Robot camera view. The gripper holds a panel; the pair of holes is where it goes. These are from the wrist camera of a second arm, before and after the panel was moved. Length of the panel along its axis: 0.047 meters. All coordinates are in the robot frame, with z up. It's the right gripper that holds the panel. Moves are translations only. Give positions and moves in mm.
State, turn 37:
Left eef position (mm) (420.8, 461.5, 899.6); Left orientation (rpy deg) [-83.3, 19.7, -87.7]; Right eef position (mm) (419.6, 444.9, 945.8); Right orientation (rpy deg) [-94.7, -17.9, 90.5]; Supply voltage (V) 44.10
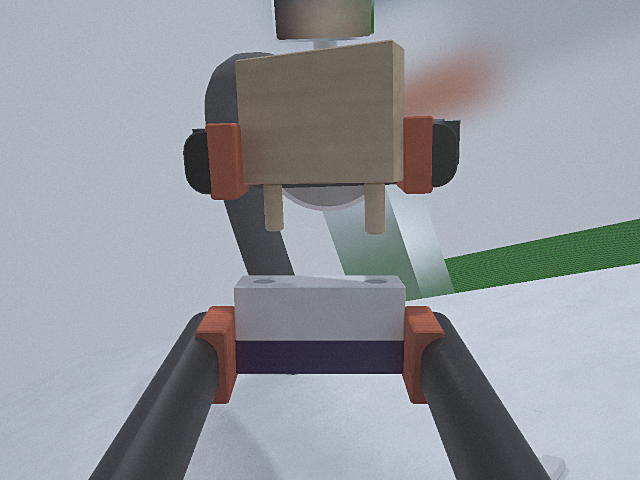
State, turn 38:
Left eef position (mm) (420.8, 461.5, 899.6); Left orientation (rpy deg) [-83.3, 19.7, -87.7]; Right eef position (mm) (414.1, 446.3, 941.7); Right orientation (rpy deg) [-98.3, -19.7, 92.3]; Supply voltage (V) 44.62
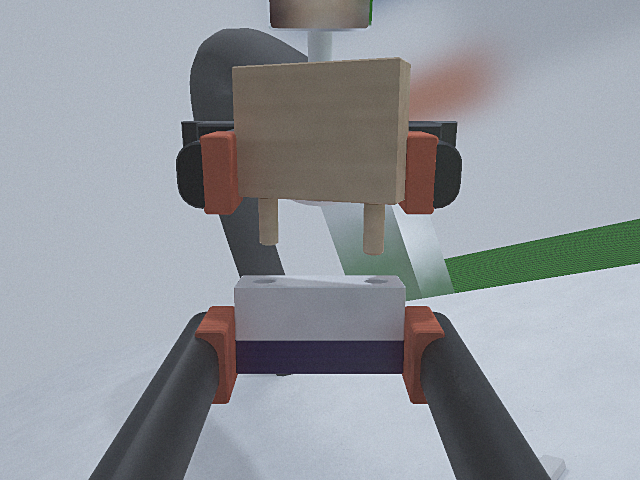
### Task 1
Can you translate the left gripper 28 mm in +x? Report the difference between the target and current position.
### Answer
(28.0, 0.0, 0.0)
